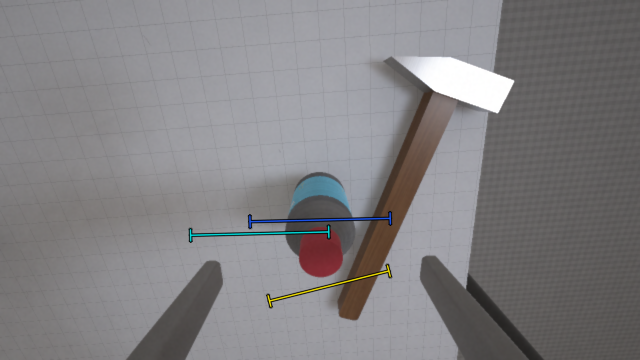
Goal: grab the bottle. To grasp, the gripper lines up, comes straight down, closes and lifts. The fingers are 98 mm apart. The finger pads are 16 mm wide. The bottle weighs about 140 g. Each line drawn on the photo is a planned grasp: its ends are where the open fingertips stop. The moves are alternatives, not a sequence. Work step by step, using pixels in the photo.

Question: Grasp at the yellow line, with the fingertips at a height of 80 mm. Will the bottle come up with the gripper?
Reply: Open fingertips: (269, 301) and (388, 270)
Way in: clear.
Between the pads: nothing. They close 14 mm to the side of it.
Answer: No

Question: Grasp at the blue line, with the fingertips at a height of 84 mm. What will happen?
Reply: Open fingertips: (250, 221) and (390, 218)
Way in: clear.
The fingers overlap it by 23 mm from their tips.
They meet a corner or a slope.
That's too steep for friction to hold.
Answer: It slips out of the fingers as they lift.
